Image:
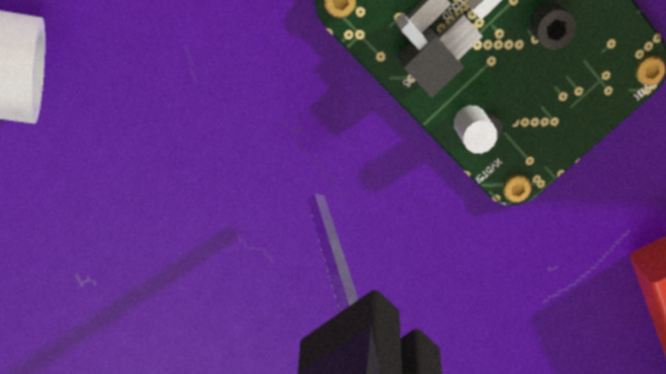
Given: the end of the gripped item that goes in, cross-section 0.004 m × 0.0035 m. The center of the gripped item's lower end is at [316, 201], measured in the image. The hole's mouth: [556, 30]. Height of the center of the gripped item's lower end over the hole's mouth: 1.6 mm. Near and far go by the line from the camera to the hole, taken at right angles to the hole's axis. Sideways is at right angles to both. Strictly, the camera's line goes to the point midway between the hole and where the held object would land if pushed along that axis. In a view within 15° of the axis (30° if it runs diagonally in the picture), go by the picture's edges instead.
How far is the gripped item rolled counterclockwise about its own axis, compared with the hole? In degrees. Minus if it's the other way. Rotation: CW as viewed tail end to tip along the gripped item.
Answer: -2

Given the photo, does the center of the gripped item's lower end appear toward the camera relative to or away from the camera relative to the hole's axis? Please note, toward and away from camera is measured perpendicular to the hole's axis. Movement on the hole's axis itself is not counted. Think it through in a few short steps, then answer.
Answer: Tip at [316, 201], hole at [556, 30]
Gap along the axis ≈ 1.6 mm
Pushed straight in, it lands at [315, 198]
Its miss has a component of 14.3 px away from the camera
Scale that way ≈ 4.83 px/mm
Offset = 14.3 / 4.83 = 3.0 mm
Final answer: Away

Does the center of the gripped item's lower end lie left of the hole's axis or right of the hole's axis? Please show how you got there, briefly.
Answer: Tip at [316, 201], hole at [556, 30]
Gap along the axis ≈ 1.6 mm
Pushed straight in, it lands at [315, 198]
Its miss has a component of 292.7 px left
Scale that way ≈ 5.26 px/mm
Offset = 292.7 / 5.26 = 55.6 mm
Final answer: Left

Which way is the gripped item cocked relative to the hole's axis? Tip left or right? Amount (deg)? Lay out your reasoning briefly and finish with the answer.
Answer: Tip at [316, 201]
30 mm back along its center line: [338, 272]
If it were straight, that would be at [335, 274]
The difference has a component of 3.7 px right
At about 5.72 px/mm, that's 3.7 / 5.72 = 0.6 mm
Its tail end leans asin(0.6 / 30) = 1° that way, so its tip points left
Final answer: Left, 1°
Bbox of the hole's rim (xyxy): [546, 19, 566, 41]
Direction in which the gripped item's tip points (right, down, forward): [-0.17, -0.54, 0.83]
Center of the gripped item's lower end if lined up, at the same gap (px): [559, 32]
